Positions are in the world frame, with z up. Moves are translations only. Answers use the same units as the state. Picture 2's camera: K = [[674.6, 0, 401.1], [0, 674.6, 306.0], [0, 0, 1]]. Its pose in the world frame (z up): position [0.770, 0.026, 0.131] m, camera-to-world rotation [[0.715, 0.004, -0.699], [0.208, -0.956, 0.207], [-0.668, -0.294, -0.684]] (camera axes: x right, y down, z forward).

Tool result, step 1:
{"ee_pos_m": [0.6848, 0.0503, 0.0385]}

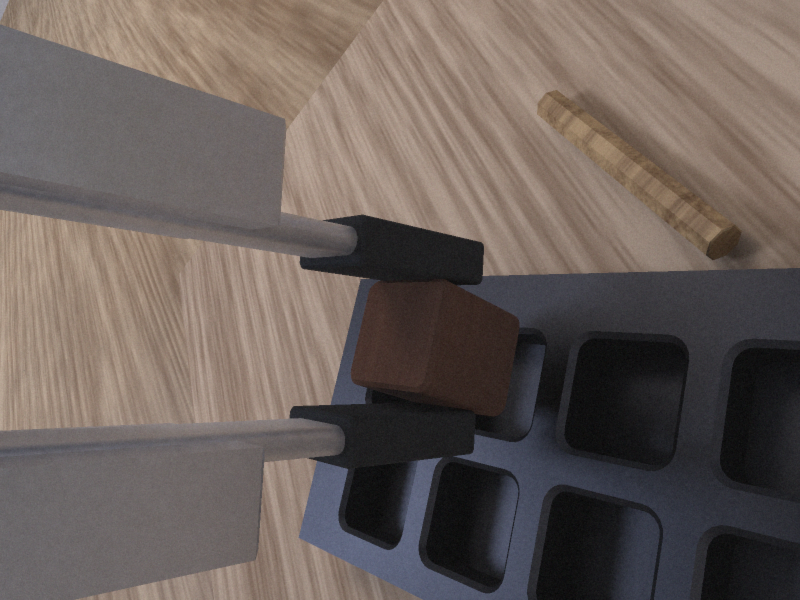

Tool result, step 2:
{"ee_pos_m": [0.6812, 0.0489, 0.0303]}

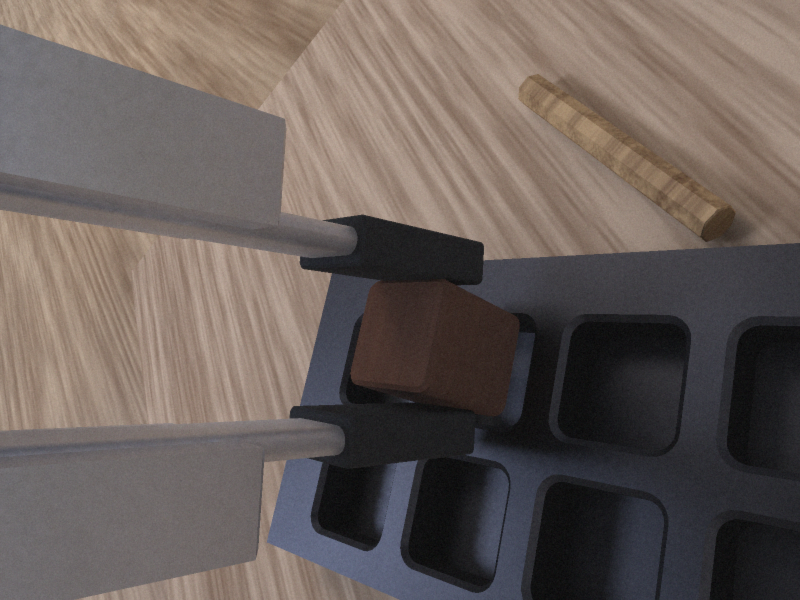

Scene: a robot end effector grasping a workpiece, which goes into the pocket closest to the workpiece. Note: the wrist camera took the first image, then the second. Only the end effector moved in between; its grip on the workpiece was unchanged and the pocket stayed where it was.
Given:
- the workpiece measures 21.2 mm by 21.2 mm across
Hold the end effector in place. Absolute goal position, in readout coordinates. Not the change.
[0.6812, 0.0489, 0.0303]
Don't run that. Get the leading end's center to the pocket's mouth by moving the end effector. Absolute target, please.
[0.6809, 0.0484, 0.0271]
